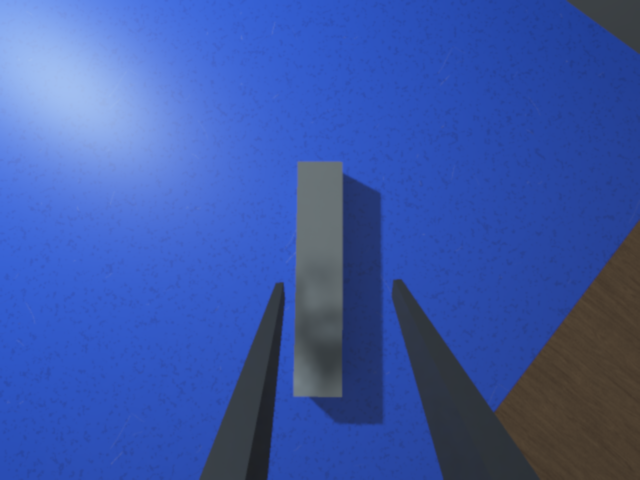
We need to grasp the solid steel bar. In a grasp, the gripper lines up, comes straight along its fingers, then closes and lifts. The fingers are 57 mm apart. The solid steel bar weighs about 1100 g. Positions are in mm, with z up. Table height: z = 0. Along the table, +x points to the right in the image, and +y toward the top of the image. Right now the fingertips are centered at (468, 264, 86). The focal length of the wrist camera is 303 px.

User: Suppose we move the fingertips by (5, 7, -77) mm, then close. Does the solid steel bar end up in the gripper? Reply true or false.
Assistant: false
